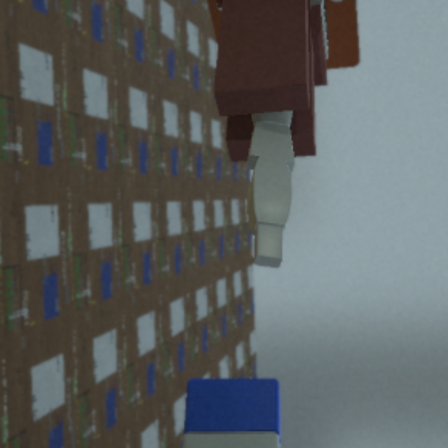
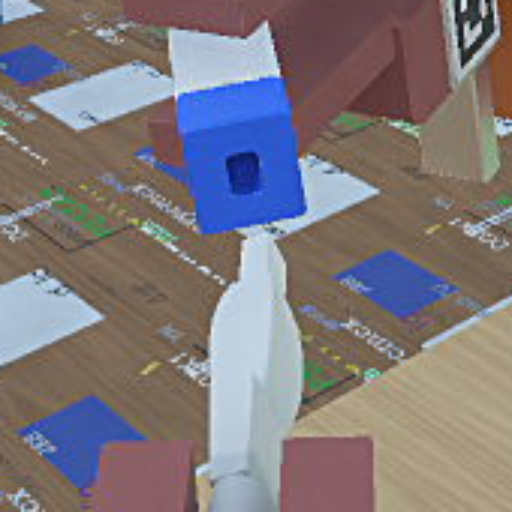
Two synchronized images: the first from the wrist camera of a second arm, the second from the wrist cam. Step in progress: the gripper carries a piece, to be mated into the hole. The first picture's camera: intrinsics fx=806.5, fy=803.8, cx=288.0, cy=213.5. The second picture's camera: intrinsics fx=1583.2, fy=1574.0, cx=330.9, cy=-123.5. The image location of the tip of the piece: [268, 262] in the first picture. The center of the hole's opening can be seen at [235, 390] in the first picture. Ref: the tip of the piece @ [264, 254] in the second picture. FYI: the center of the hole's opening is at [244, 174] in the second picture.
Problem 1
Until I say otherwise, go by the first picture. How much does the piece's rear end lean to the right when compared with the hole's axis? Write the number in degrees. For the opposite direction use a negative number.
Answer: 1
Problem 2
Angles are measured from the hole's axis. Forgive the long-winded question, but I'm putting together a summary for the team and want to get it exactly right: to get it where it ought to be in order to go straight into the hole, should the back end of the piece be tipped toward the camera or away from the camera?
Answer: Toward
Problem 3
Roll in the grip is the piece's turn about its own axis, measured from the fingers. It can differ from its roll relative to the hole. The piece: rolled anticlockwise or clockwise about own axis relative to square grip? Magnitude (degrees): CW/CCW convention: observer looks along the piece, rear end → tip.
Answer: Anticlockwise, 19°
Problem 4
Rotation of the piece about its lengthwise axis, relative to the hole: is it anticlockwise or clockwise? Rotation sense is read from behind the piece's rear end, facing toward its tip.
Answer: Anticlockwise
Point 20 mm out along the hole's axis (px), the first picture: [239, 273]
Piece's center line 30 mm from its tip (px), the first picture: [271, 135]
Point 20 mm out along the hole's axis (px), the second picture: [265, 285]
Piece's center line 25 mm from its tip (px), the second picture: [249, 445]
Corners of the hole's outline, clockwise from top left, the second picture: [224, 156], [256, 150], [264, 192], [232, 198]
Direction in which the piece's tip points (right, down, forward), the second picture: [0.01, -0.37, 0.93]
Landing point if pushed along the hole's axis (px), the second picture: [241, 135]
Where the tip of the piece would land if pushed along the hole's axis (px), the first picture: [266, 389]
